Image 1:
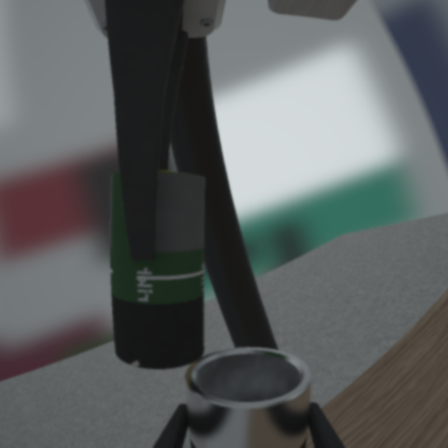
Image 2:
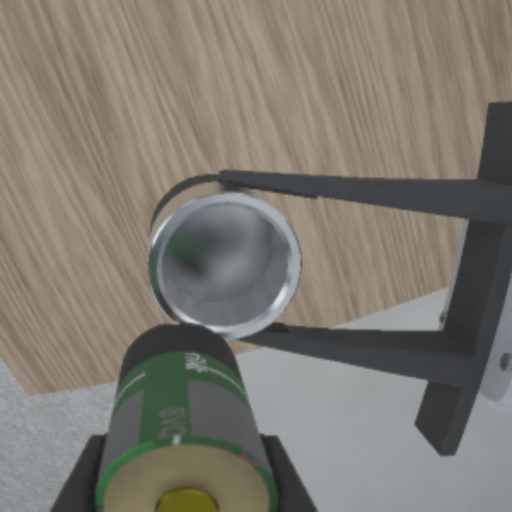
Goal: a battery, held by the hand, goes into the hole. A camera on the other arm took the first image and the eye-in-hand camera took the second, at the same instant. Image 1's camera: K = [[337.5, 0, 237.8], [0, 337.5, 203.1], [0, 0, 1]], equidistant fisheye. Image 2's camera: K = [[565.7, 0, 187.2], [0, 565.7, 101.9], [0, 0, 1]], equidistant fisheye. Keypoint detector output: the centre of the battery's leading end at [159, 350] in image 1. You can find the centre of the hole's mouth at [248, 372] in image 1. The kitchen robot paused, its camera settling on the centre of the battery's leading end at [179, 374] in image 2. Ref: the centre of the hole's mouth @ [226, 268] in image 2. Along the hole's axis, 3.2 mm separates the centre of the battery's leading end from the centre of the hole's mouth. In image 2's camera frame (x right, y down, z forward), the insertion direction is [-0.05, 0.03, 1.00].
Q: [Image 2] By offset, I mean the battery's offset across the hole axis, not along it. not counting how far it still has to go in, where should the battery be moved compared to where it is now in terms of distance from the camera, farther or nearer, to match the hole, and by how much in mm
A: nearer, 21.3 mm

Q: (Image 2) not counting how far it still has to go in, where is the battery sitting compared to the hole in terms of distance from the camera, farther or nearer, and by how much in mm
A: farther, 21.3 mm

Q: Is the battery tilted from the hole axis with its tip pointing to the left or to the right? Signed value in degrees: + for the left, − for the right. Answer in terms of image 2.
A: -1

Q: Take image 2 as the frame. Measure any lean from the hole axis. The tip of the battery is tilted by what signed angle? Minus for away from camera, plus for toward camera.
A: -2°

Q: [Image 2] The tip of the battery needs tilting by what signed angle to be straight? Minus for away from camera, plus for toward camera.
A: +2°

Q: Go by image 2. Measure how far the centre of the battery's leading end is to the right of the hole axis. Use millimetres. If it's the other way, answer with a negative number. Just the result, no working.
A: -15.0

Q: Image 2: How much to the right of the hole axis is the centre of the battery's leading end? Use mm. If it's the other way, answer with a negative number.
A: -15.0
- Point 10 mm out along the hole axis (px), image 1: [247, 339]
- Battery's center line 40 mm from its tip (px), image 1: [157, 212]
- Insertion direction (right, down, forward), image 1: [0.02, 1.00, 0.00]
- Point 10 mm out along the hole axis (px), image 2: [231, 281]
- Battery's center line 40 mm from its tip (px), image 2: [184, 473]
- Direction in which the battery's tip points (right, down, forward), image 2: [-0.03, 0.06, 1.00]
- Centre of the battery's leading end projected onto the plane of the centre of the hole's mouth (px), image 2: [179, 368]
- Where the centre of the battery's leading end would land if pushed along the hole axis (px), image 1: [160, 360]

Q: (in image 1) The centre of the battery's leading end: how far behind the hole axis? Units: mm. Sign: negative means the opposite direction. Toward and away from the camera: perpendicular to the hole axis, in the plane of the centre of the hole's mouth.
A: 9.6

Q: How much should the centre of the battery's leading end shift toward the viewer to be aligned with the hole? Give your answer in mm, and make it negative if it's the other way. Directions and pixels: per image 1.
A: 9.6
